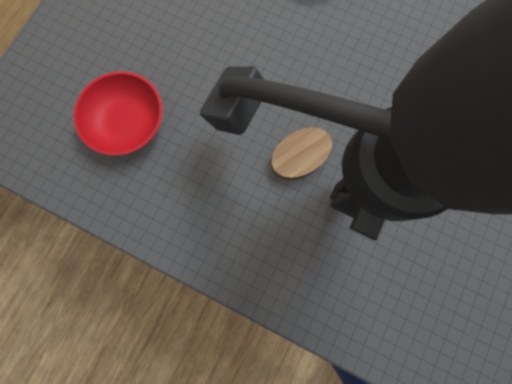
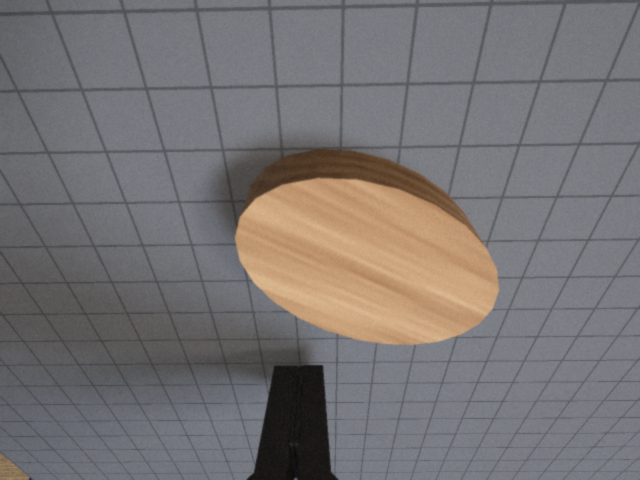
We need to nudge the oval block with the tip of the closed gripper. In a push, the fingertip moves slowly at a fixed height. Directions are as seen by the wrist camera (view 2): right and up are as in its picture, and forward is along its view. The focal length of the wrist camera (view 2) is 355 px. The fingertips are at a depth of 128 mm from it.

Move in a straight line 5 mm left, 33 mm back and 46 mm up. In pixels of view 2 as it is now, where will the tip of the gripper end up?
(272, 264)

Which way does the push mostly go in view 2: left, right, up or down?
up

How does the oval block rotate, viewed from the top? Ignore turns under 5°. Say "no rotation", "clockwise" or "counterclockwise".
clockwise

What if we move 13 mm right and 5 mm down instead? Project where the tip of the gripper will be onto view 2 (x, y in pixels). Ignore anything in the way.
(337, 398)
